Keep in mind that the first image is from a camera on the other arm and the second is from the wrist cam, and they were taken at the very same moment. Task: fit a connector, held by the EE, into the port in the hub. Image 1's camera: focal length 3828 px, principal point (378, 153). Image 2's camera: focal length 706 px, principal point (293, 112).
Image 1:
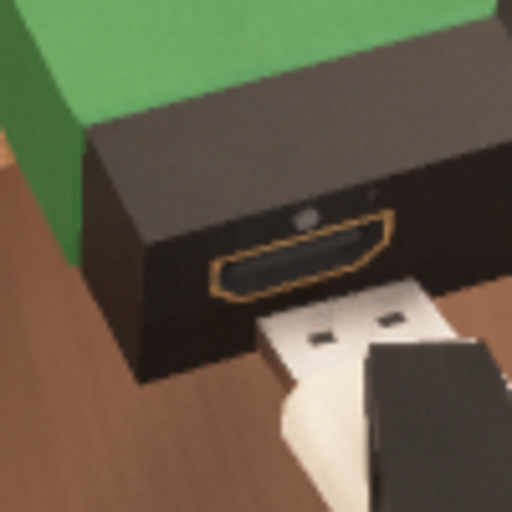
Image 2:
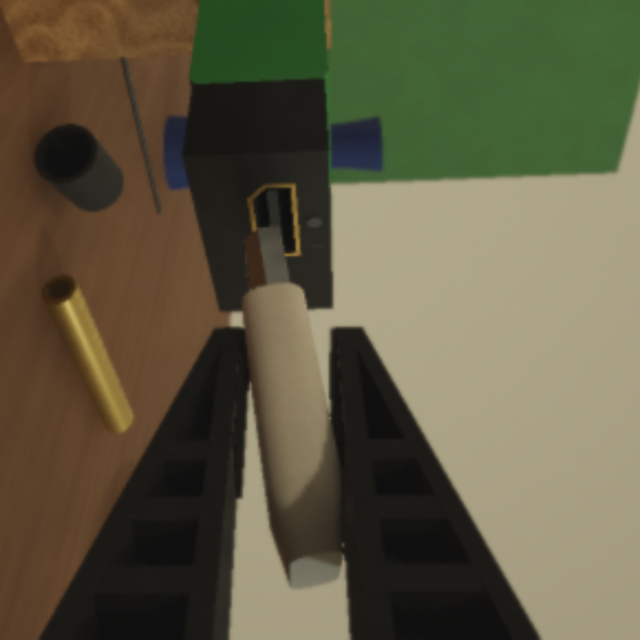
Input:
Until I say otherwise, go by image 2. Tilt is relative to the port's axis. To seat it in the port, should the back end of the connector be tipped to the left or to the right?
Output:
left
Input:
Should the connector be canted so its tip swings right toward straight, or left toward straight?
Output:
Right
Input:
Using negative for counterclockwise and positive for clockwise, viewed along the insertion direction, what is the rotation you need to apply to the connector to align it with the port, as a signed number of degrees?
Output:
-3.3°
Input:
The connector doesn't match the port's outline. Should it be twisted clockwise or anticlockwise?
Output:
anticlockwise
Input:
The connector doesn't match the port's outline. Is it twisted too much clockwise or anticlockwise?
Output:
clockwise
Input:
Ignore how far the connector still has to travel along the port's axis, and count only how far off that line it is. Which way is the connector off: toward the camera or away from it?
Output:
Away from the camera, 0.8 mm.
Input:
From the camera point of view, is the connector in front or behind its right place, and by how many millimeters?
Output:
Behind, 0.8 mm
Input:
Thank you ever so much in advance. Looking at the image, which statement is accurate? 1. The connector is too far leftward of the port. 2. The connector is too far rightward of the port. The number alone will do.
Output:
1
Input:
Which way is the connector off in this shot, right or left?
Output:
It's off to the left.
